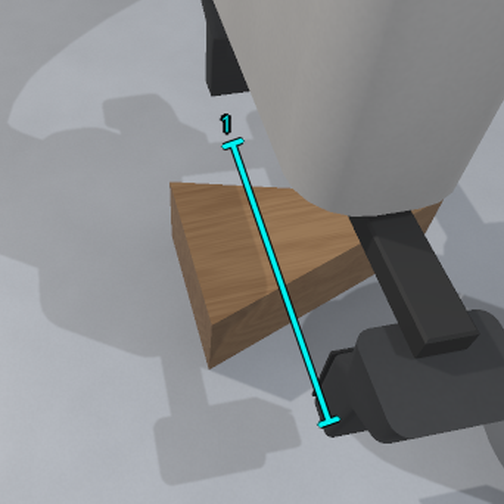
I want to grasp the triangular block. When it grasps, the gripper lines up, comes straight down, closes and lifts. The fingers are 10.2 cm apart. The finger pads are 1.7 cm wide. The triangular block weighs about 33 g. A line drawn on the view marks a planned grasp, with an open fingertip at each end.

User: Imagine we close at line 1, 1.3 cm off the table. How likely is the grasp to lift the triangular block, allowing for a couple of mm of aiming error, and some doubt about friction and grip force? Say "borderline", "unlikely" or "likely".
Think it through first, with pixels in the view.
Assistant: Open fingertips: [232, 143] and [329, 421]
Way in: clear.
The fingers overlap it by 1.5 cm from their tips.
Width at the pads: 3.8 cm
Once gripped, the pads press on it about 20° from head-on.
Weight: about 33 g
Center of mass: [272, 256], 0.1 cm horizontally from the middle of where it's gripped
The pads can hold that.
Answer: likely
